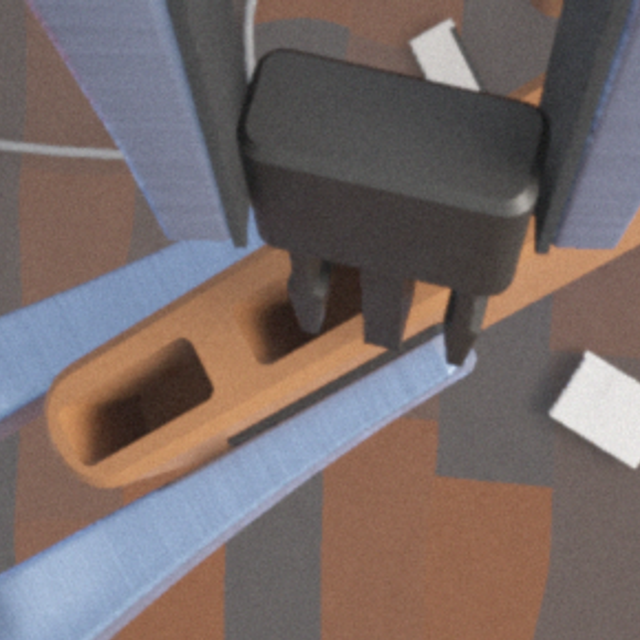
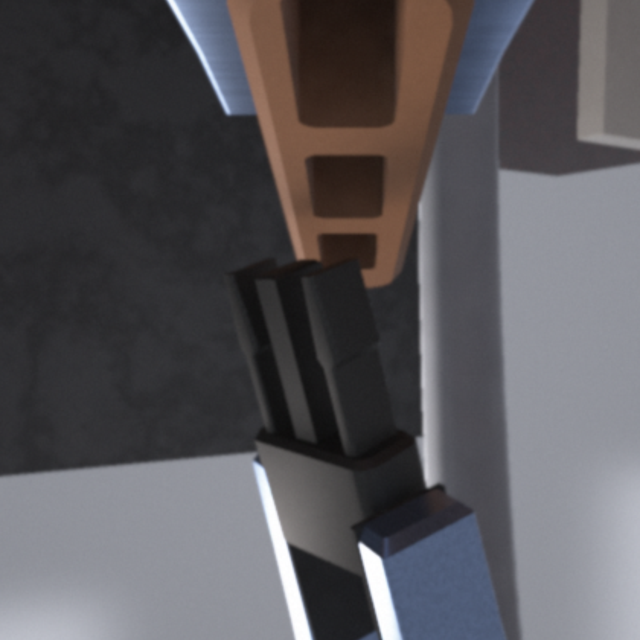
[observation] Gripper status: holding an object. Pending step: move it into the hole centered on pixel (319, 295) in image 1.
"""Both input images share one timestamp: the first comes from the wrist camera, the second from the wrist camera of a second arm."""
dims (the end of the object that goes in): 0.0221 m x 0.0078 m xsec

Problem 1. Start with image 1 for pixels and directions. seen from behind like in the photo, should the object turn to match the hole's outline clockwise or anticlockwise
anticlockwise
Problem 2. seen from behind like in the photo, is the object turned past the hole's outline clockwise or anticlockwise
clockwise
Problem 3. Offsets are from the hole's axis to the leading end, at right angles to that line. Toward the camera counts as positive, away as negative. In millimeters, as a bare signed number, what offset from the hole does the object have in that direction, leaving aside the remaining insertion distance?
11
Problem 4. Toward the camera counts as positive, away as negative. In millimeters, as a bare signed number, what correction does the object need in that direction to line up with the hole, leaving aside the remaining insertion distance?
-11
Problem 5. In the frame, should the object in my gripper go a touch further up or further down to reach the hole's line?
up
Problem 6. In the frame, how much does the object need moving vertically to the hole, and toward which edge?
3 mm, toward the top edge
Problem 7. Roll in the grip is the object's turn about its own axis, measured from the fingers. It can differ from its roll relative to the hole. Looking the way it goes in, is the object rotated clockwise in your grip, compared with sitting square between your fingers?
Yes
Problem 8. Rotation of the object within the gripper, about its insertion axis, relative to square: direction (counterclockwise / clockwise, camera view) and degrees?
clockwise, 12.6°
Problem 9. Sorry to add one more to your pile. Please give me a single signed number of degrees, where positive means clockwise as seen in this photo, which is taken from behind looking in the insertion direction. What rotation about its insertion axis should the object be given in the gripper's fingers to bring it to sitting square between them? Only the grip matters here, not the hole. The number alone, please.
-12.6
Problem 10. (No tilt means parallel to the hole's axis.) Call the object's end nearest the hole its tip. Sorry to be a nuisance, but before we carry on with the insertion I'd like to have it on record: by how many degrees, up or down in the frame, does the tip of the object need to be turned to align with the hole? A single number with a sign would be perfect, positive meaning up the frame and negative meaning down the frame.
+22.8°
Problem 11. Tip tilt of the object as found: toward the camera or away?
As found, the tip is tilted 16.2° away from the camera.
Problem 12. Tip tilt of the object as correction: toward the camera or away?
As correction, the tip should be tilted 16.2° toward the camera.
